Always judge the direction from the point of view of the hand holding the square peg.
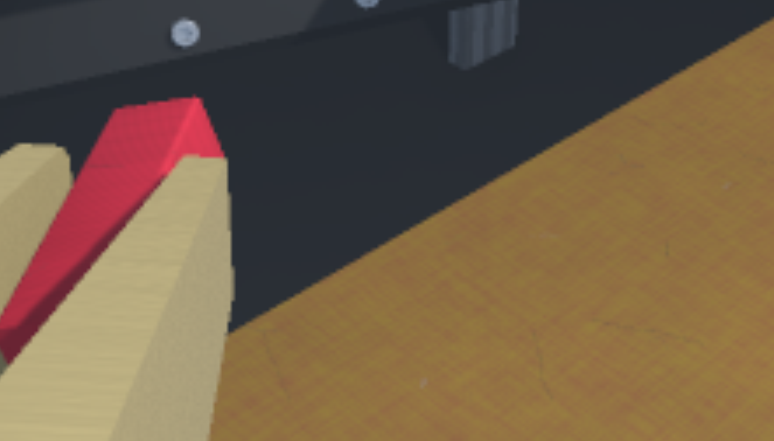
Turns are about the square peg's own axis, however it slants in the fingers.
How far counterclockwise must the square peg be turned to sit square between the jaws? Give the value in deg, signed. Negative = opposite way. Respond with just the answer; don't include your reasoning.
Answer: -15
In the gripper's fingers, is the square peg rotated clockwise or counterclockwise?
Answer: counterclockwise
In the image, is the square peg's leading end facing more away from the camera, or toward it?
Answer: away
